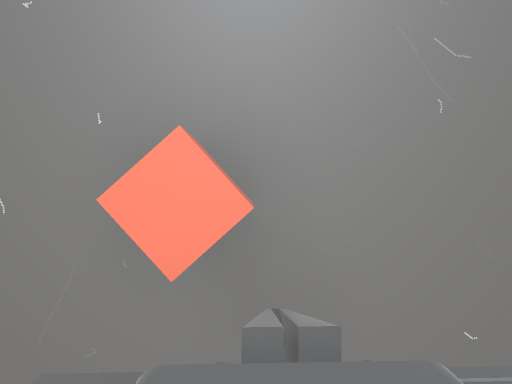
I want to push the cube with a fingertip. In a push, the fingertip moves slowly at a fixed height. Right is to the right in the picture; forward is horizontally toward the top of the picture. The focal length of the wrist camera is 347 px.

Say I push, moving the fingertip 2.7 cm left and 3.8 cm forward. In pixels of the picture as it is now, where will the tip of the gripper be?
[207, 227]

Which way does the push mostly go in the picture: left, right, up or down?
up

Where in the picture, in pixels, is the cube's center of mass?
[185, 201]

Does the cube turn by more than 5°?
No

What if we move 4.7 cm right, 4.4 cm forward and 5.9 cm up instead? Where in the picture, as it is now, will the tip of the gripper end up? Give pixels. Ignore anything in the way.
[495, 229]
